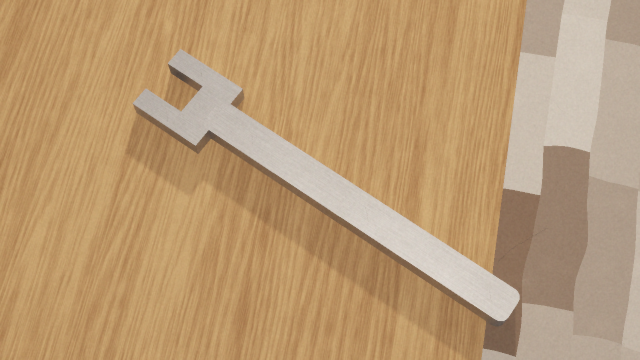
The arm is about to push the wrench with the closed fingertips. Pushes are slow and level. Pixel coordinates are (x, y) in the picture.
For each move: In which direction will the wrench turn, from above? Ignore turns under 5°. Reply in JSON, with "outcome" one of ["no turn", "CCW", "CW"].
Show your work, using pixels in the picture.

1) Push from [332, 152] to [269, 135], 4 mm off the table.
Center of mass: [309, 179]
Looking along the push, its line passes 16 mm right of the center of mass.
The fingertip meets that side 71° from head-on, so it slides along it, and the force ends up near the center of mass.
Answer: {"outcome": "no turn"}
